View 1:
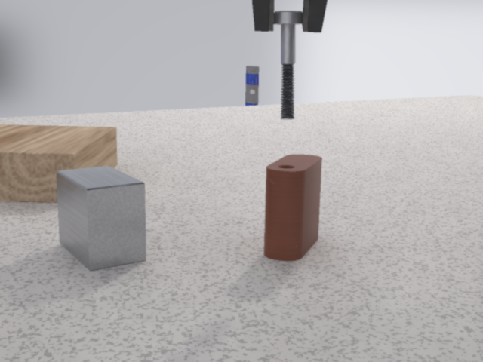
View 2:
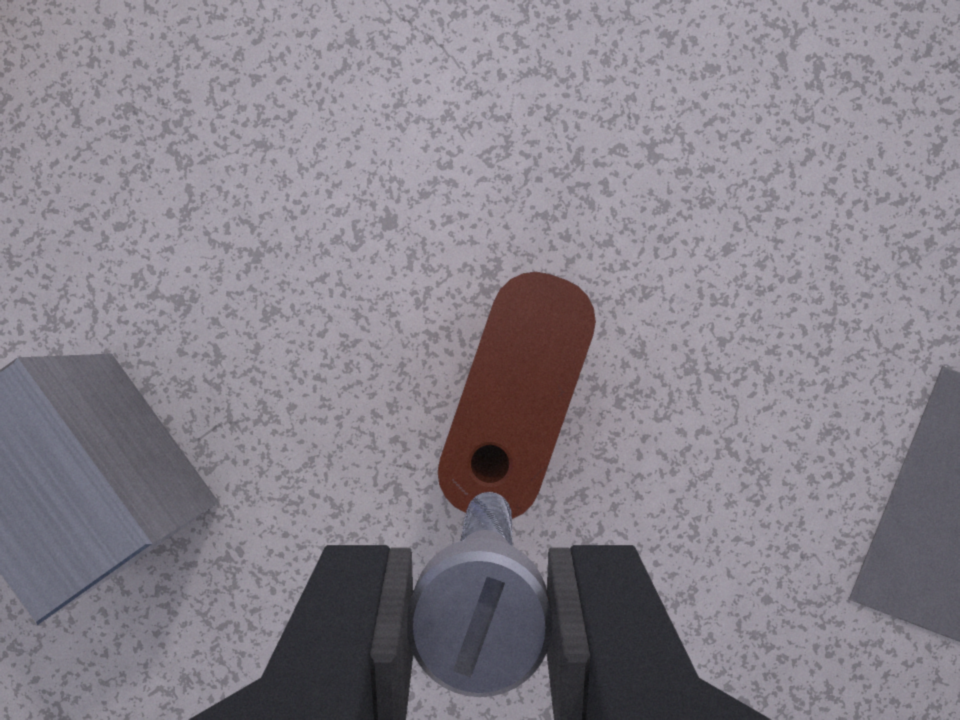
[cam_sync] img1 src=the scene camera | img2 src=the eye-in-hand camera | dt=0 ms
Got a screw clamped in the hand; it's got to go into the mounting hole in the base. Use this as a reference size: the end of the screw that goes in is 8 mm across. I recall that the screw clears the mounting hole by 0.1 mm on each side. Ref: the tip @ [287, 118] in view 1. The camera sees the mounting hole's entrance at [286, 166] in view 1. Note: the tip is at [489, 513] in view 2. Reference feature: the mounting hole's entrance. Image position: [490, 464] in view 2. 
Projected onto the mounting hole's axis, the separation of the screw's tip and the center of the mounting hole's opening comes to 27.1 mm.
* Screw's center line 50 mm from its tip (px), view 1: [288, 23]
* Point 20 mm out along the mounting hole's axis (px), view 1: [287, 130]
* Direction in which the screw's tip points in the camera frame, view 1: [0.01, 0.98, 0.20]
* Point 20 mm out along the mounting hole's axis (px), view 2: [491, 482]
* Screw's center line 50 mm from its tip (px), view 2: [480, 607]
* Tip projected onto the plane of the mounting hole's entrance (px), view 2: [487, 484]
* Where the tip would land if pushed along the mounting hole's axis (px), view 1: [285, 168]
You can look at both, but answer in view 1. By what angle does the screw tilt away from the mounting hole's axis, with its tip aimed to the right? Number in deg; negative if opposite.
2
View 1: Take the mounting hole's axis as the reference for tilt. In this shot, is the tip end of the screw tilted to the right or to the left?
It's tilted to the right.
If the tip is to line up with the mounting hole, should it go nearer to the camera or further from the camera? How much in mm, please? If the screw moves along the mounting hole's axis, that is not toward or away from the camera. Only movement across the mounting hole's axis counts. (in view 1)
Further, 4.2 mm
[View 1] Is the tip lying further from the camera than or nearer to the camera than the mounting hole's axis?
Nearer
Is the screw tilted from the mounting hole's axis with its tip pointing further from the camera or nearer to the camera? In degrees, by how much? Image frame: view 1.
Nearer, 1 deg
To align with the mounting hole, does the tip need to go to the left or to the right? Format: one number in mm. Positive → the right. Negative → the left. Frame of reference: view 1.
0.3
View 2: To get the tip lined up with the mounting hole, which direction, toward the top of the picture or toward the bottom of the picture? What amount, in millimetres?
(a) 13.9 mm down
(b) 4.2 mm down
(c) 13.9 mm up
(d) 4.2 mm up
d
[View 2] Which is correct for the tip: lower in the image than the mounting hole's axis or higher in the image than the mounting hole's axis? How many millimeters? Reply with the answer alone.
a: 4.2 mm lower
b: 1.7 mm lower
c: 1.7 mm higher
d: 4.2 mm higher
a
